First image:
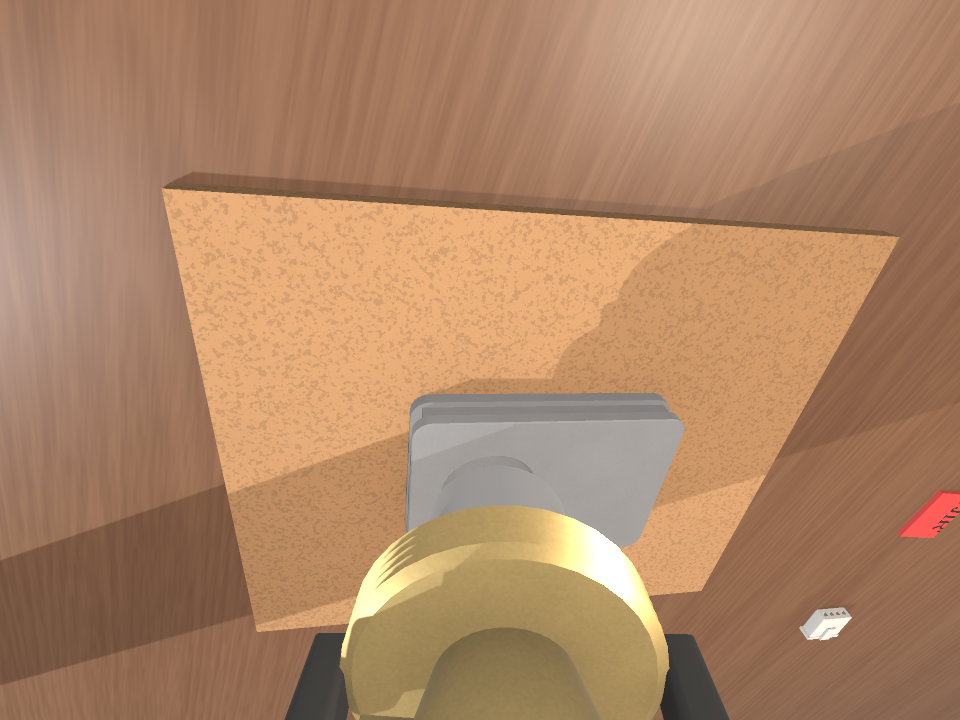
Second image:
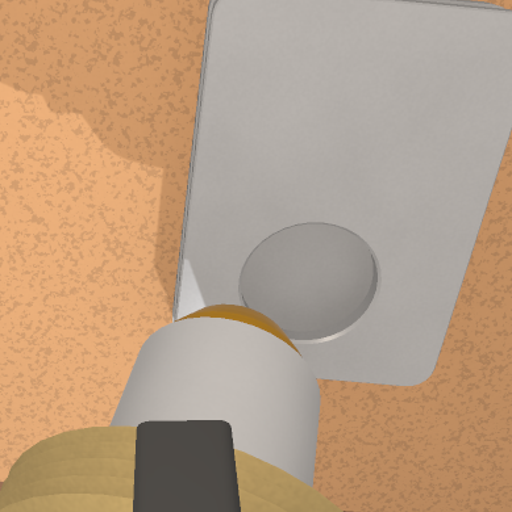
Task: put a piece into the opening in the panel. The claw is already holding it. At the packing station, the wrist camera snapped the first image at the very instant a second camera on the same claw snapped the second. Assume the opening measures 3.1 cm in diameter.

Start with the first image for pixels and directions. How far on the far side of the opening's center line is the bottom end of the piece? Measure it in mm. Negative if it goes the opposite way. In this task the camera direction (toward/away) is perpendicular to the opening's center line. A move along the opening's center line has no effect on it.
-18.5

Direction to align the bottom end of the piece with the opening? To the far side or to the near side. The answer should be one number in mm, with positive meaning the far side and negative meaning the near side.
18.5

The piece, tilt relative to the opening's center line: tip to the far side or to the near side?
Far side

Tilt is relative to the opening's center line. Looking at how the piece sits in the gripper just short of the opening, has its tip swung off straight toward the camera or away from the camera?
Its tip has swung 16.0° away from the camera.

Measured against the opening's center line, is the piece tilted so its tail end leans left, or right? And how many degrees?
6.6° left

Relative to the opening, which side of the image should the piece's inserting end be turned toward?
Left

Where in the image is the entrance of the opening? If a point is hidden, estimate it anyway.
(488, 492)

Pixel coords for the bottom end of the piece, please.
(496, 501)

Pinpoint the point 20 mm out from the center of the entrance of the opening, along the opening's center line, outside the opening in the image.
(500, 542)

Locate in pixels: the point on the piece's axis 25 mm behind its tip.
(498, 564)

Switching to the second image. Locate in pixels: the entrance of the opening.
(309, 285)

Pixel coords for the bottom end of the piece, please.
(235, 346)

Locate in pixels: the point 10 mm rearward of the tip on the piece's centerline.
(225, 384)

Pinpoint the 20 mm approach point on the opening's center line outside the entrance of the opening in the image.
(328, 338)

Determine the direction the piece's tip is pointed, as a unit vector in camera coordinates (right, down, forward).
[0.27, -0.54, 0.80]

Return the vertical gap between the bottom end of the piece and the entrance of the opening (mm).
20.3

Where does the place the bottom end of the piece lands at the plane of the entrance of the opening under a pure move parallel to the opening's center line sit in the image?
(227, 292)

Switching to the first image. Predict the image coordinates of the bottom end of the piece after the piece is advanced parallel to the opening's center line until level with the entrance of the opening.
(483, 451)
